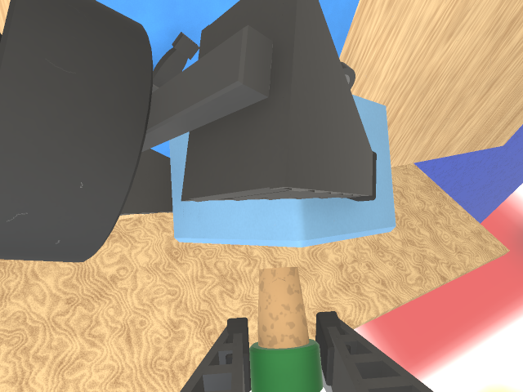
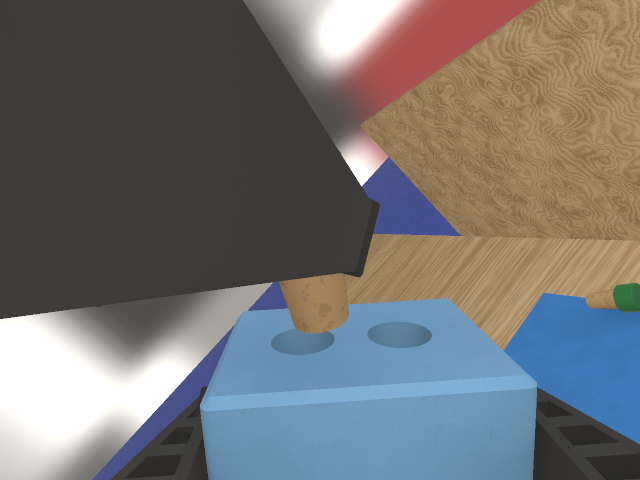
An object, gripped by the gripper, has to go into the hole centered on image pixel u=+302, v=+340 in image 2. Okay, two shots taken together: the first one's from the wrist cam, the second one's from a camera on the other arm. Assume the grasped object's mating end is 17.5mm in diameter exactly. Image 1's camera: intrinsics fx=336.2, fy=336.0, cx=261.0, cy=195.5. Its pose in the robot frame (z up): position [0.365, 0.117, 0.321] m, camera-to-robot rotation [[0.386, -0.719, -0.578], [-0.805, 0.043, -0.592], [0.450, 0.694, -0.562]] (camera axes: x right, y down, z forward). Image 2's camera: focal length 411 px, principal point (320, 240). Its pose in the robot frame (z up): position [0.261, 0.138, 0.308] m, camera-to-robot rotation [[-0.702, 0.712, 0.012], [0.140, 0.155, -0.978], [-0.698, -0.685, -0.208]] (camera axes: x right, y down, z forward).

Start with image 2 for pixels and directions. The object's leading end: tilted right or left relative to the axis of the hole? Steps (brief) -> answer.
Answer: Leading end at (321, 317)
10 mm back along its center line: (313, 282)
If it were straight, that would be at (319, 279)
The difference has a component of 5.9 px left
At about 4.05 px/mm, that's 5.9 / 4.05 = 1.5 mm
Its back end leans asin(1.5 / 10) = 9° that way, so its leading end points right
So: right
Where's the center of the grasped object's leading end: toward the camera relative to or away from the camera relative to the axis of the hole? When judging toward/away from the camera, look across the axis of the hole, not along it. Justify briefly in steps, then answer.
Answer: Image 2: leading end at (321, 317), hole at (302, 340)
Image 1: leading end at (278, 268), hole at (305, 237)
Let g be the gap along the axis, d the offset away from image 2's camera, and s the offset to the right in image 2
s ≈ 5.3 mm
In image 2 it looks 5.1 mm out along the axis: 0.91 g + 0.41 d - 0.01 s = 5.1
In image 1 it looks -10.8 mm across the axis (right is positive): 0.66 d - 0.75 s = -10.8
Solving: g = 10.3 mm, d = -10.3 mm
So: toward
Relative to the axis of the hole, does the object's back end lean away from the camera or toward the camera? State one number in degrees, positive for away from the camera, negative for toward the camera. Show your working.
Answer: If it were straight, the object would be seen about 69° from end-on
It's seen about 61° from end-on
Its back end leans 69 - 61 = 8° toward the camera, so its leading end points away from the camera
So: -8
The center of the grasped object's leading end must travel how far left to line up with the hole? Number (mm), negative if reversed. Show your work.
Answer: Leading end at (321, 317), hole at (302, 340)
Gap along the axis ≈ 10.3 mm
Pushed straight in, it lands at (323, 355)
Its miss has a component of 19.6 px right
Scale that way ≈ 3.71 px/mm
Offset = 19.6 / 3.71 = 5.3 mm
So: 5.3
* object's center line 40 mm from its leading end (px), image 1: (287, 388)
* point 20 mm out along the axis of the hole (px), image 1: (309, 290)
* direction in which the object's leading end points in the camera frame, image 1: [-0.06, -0.97, 0.25]
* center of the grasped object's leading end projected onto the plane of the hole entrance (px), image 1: (276, 240)
